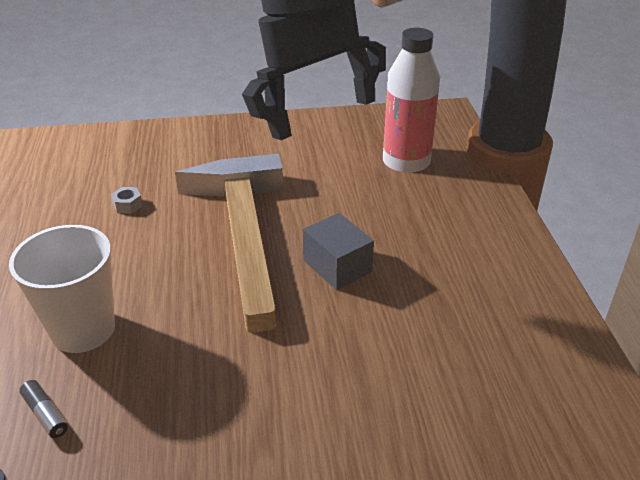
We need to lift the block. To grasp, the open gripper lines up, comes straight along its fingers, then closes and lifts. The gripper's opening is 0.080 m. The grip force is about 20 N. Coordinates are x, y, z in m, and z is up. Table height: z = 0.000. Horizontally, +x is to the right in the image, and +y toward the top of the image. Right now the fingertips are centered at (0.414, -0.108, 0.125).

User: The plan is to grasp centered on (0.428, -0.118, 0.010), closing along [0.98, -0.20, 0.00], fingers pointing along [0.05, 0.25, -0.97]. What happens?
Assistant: It slips out as the fingers close.
